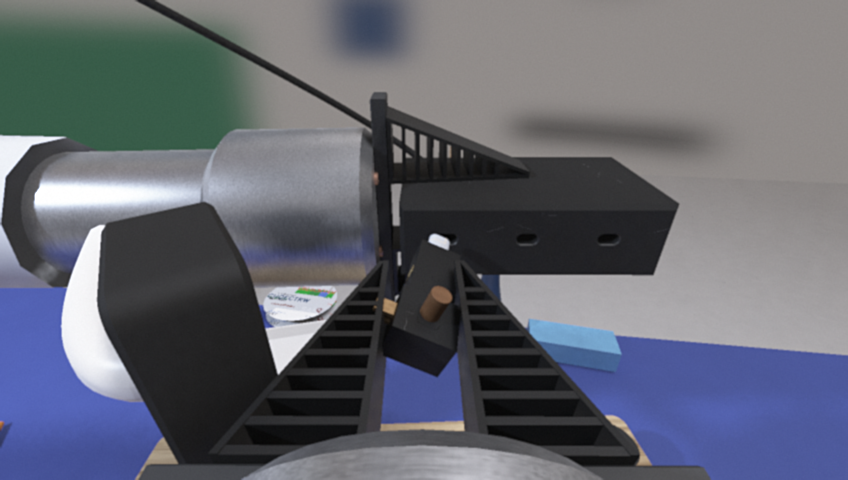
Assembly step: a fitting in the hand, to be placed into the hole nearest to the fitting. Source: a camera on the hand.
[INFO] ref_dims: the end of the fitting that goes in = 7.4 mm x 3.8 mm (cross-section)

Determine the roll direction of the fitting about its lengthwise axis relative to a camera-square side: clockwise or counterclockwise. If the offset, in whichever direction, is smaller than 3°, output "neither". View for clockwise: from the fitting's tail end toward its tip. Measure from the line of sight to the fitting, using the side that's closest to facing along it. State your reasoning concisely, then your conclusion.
Across its tip, its midline runs from (430, 236) to (448, 244)
Square to the camera, that would run from (429, 238) to (449, 242)
So it's rolled about 14° clockwise
So: Clockwise
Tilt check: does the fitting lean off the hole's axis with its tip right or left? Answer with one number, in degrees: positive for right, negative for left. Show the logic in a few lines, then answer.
Tip at (439, 240)
30 mm back along its center line: (427, 298)
If it were straight, that would be at (443, 292)
The difference has a component of 16.4 px left
At about 3.5 px/mm, that's 16.4 / 3.5 = 4.7 mm
Its tail end leans asin(4.7 / 30) = 9° that way, so its tip points right
So: +9
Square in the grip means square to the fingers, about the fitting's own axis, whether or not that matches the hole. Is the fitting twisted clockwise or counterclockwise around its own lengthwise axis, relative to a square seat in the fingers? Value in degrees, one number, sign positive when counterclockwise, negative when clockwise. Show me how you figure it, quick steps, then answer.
Across its tip, its midline runs from (430, 236) to (448, 244)
Square in the fingers, that would run from (429, 239) to (449, 241)
So it's rolled about 22° clockwise
So: -22
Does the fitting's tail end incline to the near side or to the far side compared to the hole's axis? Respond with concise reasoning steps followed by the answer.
If it were straight, the fitting would be seen about 30° from end-on
It's seen about 35° from end-on
Its tail end leans 35 - 30 = 5° to the far side, so its tip points to the near side
So: Far side
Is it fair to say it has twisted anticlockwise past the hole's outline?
No
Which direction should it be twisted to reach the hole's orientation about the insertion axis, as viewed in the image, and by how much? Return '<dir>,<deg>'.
counterclockwise,23
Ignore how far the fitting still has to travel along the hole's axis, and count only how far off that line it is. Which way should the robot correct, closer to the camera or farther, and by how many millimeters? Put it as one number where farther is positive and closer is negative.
+3.0 mm
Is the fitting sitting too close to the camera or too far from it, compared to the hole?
Too close
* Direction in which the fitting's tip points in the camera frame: [0.17, -0.56, 0.81]
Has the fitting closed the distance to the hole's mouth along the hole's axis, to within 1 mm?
No
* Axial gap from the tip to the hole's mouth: 5.5 mm
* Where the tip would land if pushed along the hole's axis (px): (439, 233)
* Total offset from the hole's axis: 4.0 mm
